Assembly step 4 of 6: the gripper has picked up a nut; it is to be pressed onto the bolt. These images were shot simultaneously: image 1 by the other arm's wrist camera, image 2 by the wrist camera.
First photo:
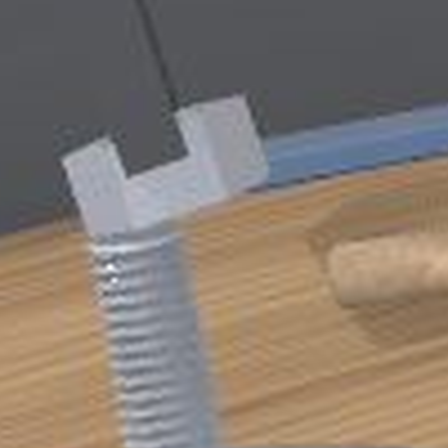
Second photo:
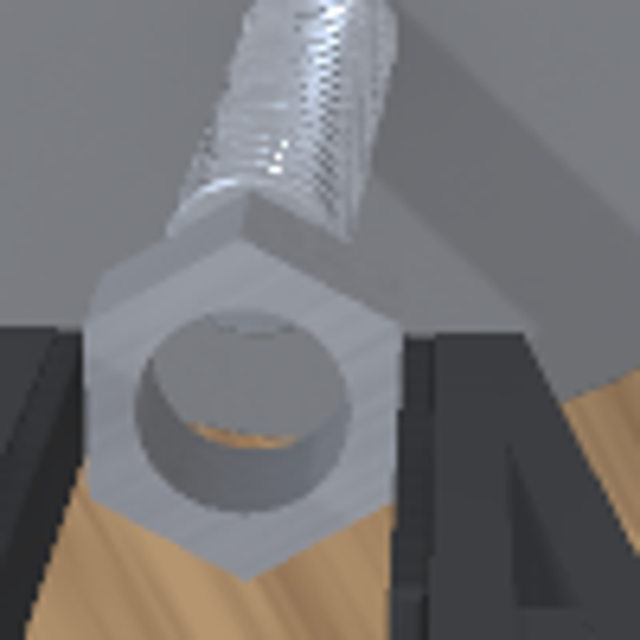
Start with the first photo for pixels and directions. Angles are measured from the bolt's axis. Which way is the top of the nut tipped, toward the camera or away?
away

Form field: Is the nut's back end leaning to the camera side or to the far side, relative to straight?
The back end leans 5° to the far side.
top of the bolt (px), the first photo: (135, 234)
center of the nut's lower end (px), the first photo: (181, 209)
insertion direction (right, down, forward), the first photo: [0.17, 0.97, 0.18]
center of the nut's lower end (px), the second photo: (254, 352)
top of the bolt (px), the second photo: (252, 259)
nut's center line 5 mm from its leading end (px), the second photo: (246, 395)
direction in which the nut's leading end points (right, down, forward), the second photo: [0.00, -0.19, 0.98]
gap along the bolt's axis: 1.3 mm
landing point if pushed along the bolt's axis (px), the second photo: (258, 338)
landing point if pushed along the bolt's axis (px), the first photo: (184, 225)

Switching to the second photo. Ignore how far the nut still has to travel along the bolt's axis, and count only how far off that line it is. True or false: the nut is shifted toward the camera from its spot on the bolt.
False

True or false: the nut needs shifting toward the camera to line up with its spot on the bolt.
True
